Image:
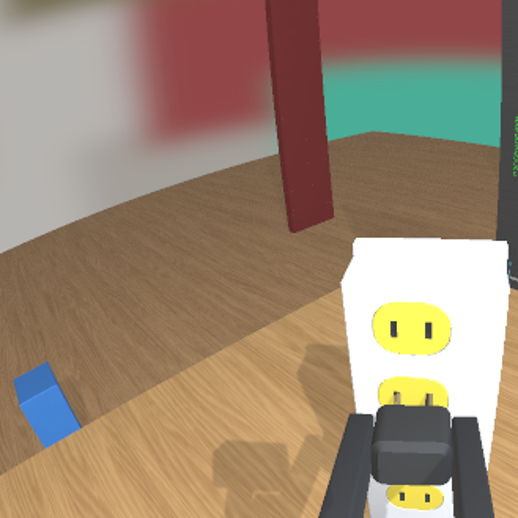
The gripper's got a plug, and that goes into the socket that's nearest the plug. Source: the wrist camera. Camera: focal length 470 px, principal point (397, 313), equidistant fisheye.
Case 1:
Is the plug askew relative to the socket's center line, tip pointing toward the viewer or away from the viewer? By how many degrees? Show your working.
Tip at (414, 399)
30 mm back along its center line: (412, 449)
If it were straight, that would be at (406, 456)
The difference has a component of 7.3 px toward the viewer
At about 1.89 px/mm, that's 7.3 / 1.89 = 3.9 mm
Its tail end leans asin(3.9 / 30) = 7° that way, so its tip points away from the viewer
=> 7 degrees away
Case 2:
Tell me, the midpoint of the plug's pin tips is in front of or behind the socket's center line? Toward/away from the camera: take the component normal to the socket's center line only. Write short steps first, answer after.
Tip at (414, 399), socket at (412, 399)
Gap along the axis ≈ 3.1 mm
Pushed straight in, it lands at (415, 393)
Its miss has a component of 5.5 px toward the viewer
Scale that way ≈ 1.85 px/mm
Offset = 5.5 / 1.85 = 3.0 mm
=> in front
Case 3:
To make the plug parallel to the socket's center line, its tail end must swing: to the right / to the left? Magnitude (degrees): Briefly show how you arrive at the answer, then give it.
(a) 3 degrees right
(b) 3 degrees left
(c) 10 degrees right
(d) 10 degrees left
Tip at (414, 399)
30 mm back along its center line: (412, 449)
If it were straight, that would be at (406, 456)
The difference has a component of 5.0 px to the right
At about 2.91 px/mm, that's 5.0 / 2.91 = 1.7 mm
Its tail end leans asin(1.7 / 30) = 3° that way, so its tip points to the left
=> b
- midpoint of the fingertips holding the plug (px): (412, 434)
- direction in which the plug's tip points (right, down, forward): [0.06, -0.42, 0.91]
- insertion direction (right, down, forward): [0.13, -0.52, 0.84]
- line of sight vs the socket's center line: 42 degrees
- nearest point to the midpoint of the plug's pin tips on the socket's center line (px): (411, 404)
